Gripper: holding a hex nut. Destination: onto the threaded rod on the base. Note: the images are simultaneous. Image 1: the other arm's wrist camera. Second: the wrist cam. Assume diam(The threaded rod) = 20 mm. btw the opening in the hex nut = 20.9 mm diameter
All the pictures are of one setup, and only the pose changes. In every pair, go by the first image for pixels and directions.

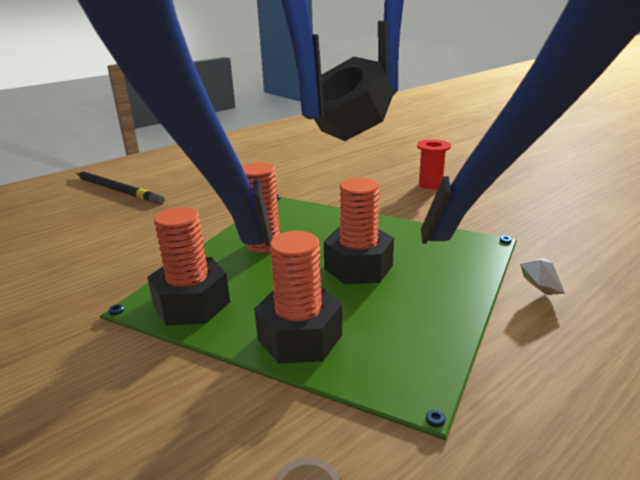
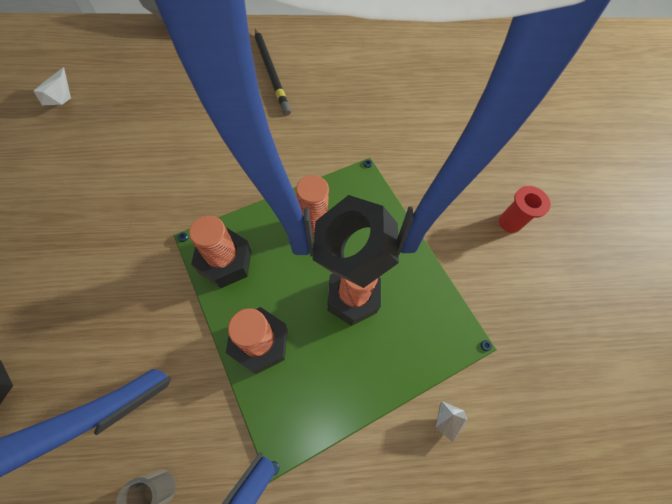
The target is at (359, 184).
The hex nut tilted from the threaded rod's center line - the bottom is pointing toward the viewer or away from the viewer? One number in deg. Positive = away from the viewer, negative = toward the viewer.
21
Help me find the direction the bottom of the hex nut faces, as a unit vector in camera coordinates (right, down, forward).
[0.46, 0.59, 0.66]

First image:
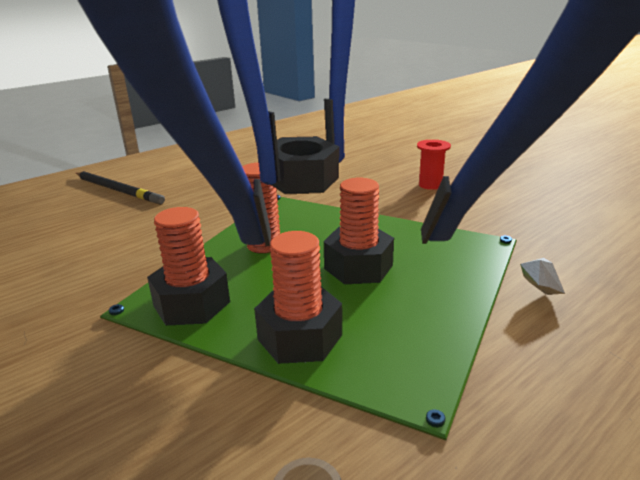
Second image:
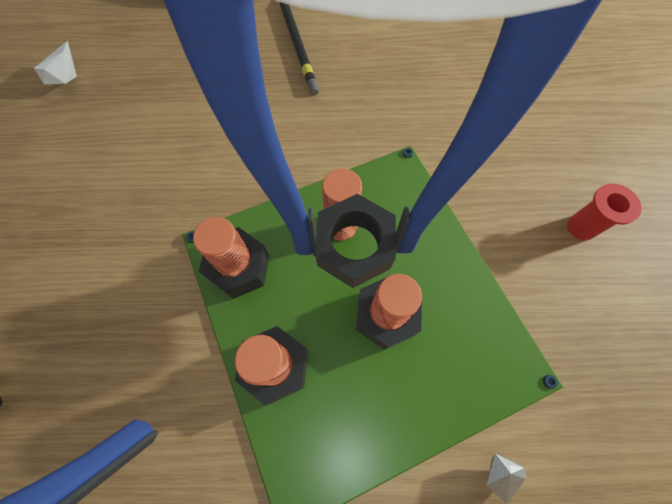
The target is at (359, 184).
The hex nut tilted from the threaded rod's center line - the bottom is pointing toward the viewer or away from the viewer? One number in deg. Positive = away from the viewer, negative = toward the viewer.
2
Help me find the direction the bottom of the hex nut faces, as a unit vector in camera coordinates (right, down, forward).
[0.00, 0.86, 0.51]
